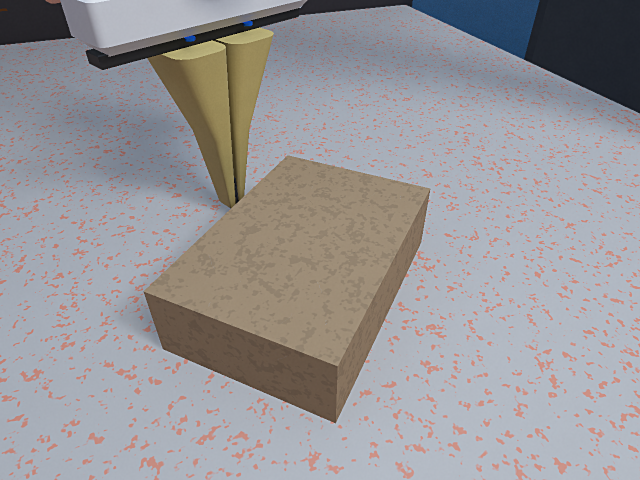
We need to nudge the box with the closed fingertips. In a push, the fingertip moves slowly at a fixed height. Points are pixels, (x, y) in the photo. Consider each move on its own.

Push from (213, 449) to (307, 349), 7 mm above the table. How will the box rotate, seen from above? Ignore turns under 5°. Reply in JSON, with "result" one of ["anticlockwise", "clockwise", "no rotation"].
{"result": "anticlockwise"}

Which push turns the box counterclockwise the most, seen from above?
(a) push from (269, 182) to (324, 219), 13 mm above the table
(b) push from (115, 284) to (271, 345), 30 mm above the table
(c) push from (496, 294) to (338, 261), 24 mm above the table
(b)

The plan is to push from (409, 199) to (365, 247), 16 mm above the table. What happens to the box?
It slides, and turns clockwise by about 15° (seen from above).
